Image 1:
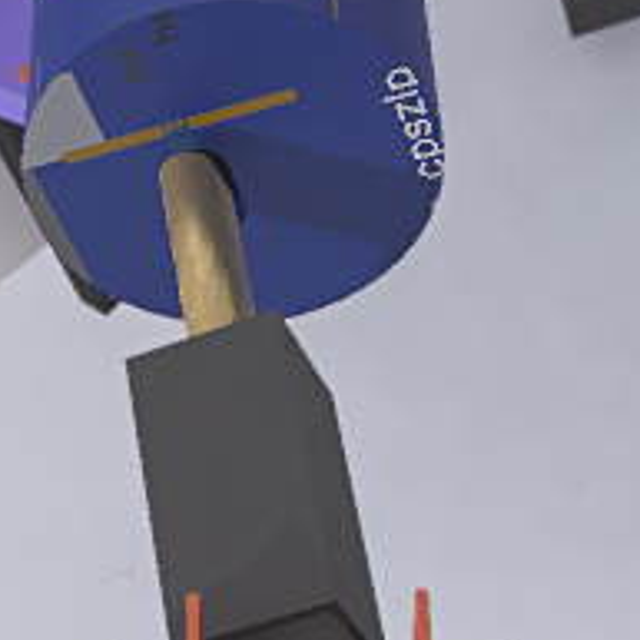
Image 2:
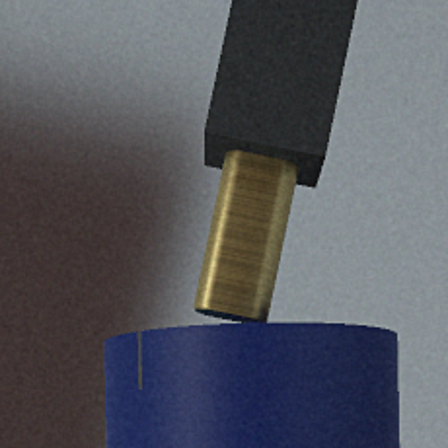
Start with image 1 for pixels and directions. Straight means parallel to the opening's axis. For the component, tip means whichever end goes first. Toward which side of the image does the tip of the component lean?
Left
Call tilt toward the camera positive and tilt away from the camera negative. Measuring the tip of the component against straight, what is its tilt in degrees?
+10.9°
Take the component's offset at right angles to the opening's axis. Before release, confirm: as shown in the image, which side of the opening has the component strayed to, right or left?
Left
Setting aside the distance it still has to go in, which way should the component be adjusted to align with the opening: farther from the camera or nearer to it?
Farther
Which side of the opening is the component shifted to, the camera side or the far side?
The camera side, 2.9 mm.
